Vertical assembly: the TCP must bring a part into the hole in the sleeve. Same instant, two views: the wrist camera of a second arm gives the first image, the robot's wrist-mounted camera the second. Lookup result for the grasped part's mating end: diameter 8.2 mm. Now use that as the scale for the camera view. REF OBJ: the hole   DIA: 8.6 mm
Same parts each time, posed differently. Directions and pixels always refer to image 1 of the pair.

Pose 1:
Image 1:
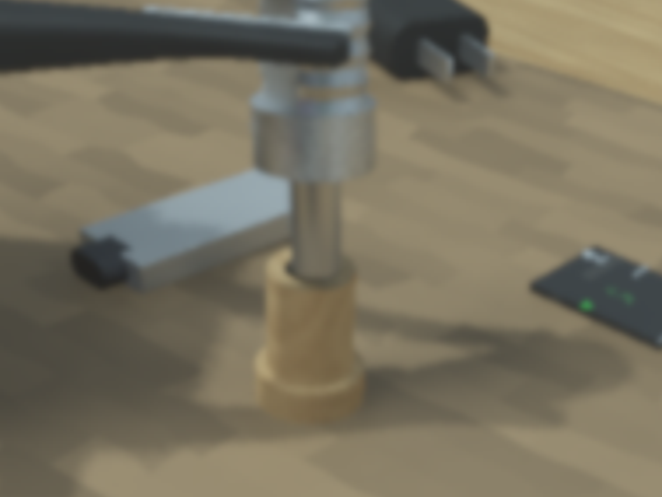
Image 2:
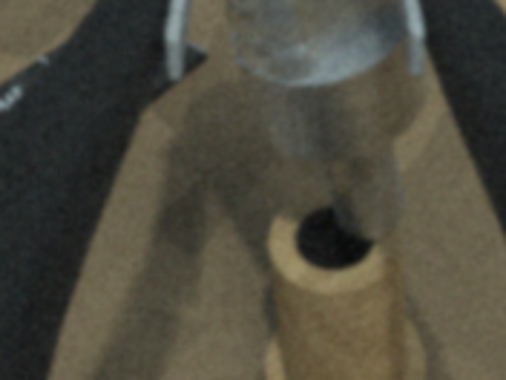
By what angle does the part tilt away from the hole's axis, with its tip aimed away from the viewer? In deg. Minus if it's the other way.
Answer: -8
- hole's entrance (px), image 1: [311, 268]

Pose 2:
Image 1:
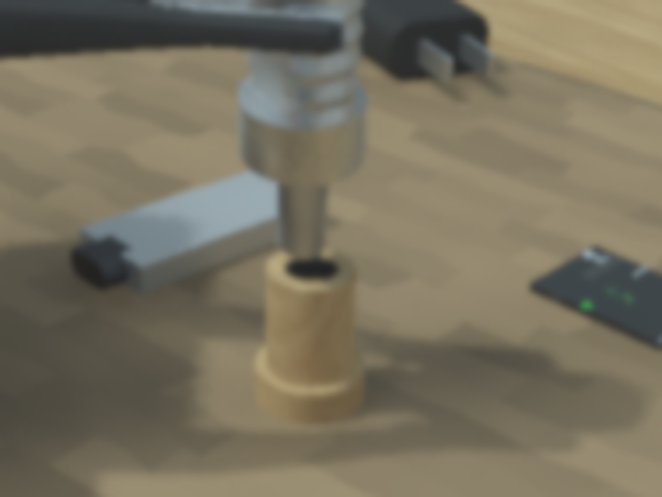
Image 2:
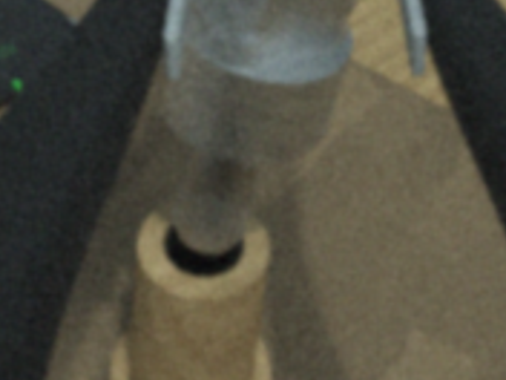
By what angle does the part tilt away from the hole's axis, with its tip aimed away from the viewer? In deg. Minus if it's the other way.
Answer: 7
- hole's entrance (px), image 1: [311, 268]

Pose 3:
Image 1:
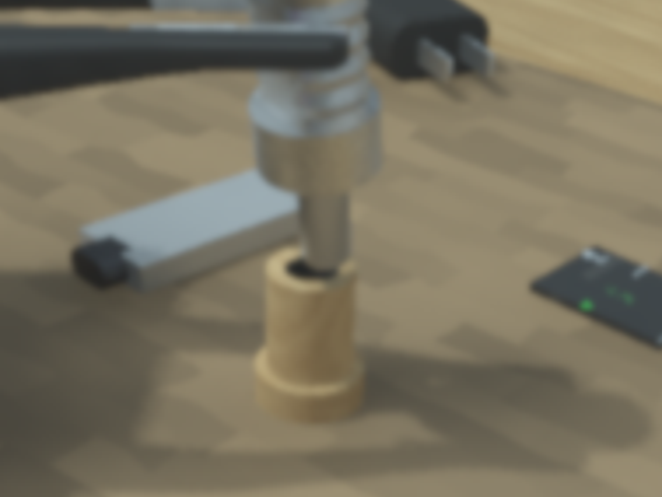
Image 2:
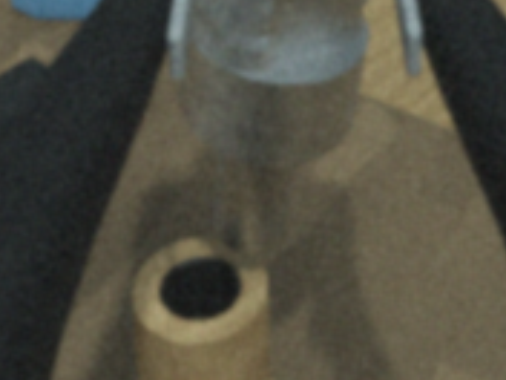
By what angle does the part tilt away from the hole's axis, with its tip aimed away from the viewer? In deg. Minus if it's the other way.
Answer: 8
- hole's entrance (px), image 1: [311, 268]
